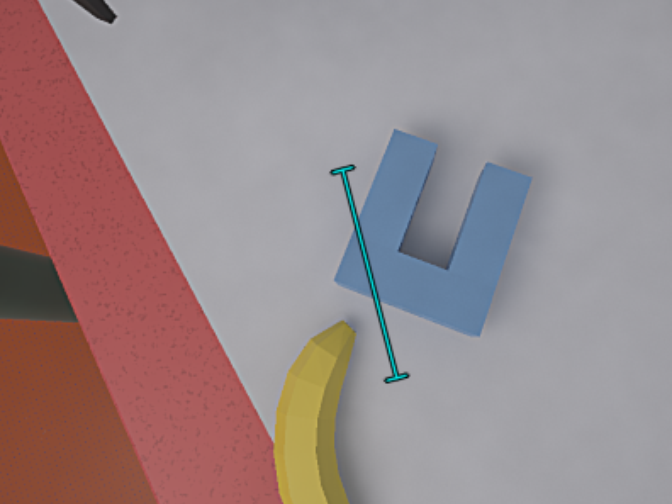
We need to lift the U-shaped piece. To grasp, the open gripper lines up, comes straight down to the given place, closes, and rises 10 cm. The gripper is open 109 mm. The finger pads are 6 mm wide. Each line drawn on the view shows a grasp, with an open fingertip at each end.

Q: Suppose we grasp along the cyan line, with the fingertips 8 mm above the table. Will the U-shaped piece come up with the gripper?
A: No.
